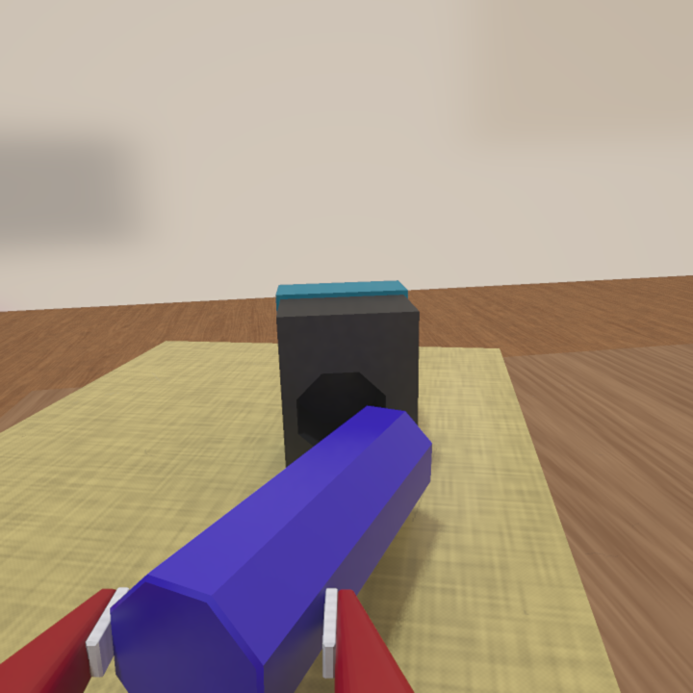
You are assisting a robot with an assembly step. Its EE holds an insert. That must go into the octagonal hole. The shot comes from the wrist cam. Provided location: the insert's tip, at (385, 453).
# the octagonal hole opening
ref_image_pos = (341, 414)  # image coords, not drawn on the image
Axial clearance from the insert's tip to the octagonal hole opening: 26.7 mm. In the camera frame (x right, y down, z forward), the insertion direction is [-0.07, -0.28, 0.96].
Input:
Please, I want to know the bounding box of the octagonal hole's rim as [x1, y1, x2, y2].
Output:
[296, 372, 385, 455]
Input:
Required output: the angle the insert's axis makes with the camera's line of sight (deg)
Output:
29.5
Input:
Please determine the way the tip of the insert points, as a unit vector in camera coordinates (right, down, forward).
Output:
[0.40, -0.18, 0.90]
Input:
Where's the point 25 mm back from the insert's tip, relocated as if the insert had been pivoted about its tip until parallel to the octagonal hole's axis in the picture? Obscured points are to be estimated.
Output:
(397, 491)
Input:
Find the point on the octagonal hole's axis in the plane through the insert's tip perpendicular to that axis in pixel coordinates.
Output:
(346, 445)
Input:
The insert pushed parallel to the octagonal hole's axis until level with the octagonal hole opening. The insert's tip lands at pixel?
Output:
(376, 421)
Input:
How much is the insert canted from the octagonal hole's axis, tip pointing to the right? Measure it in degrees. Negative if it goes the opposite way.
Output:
26.2
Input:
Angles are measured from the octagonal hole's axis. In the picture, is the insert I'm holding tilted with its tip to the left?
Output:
No
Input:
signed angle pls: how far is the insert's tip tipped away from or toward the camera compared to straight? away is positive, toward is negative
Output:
+11.0°
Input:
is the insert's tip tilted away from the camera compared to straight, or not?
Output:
yes
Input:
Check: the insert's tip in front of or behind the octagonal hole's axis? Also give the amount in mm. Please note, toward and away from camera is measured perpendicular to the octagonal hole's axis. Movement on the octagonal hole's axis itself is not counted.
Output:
6.3 mm behind
